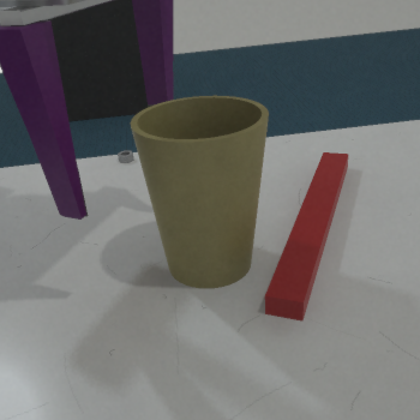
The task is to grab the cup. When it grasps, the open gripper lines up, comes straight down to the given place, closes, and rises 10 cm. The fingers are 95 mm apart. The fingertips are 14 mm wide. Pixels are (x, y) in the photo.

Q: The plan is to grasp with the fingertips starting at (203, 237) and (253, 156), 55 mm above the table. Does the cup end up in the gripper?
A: Yes.
